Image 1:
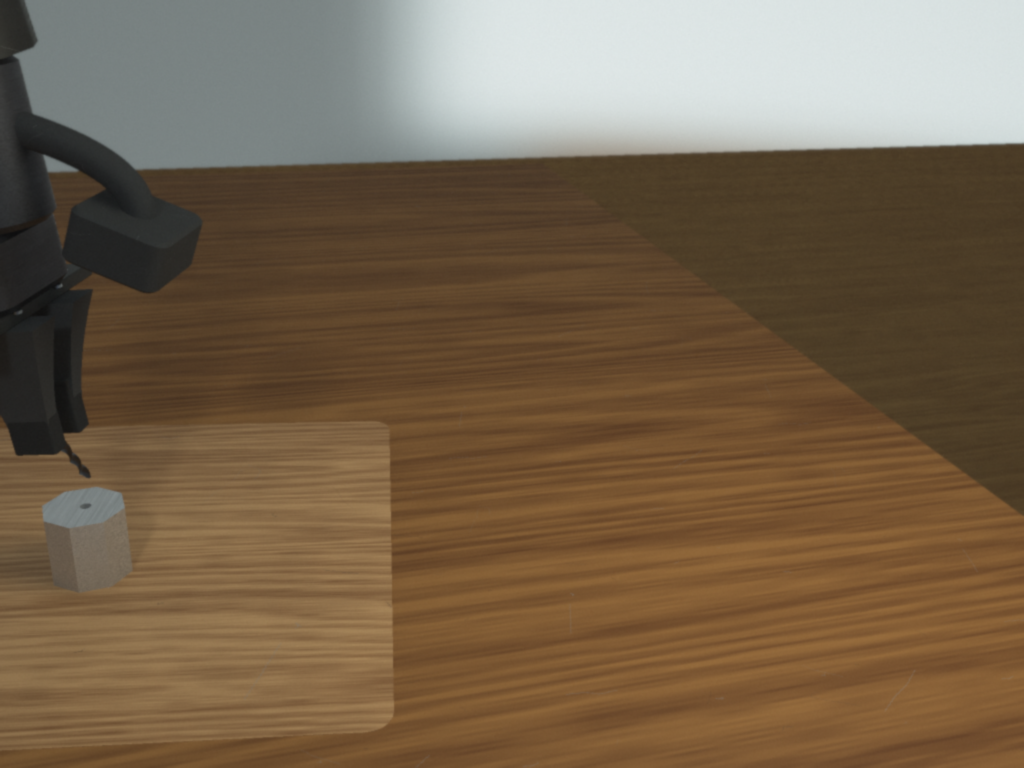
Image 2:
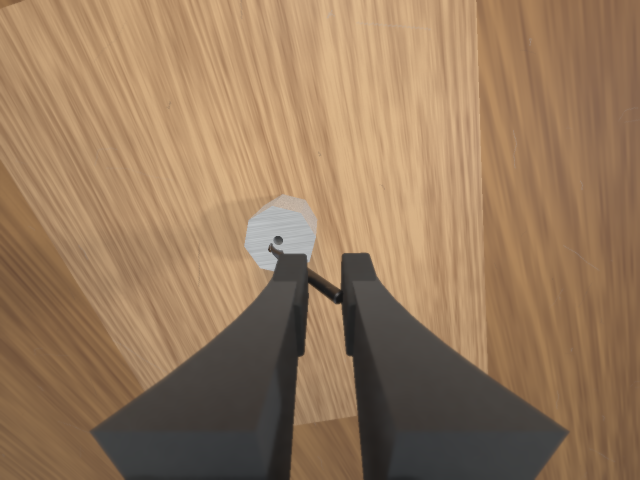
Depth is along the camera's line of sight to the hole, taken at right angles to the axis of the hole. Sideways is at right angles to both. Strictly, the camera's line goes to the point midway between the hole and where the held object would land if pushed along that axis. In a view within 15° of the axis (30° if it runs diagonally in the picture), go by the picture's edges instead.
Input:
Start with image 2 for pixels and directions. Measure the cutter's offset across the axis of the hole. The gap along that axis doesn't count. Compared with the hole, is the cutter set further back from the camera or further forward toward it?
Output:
Further forward
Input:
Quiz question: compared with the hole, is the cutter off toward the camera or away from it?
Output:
Toward it
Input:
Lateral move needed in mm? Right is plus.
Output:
1.9 mm
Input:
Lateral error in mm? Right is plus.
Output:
-1.9 mm
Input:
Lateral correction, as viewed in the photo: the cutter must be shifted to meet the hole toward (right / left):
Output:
Right
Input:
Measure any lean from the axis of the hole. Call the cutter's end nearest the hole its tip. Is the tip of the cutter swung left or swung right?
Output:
It's swung left.
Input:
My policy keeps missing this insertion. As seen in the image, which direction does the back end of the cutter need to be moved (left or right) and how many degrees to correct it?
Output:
Left, 30 degrees
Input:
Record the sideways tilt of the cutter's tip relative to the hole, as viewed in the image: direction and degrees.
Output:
Left, 30°
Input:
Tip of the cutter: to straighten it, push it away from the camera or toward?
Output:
Toward
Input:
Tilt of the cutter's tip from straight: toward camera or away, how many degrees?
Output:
Away, 18°
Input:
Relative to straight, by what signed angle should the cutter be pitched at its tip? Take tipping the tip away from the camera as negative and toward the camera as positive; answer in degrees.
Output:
+18°
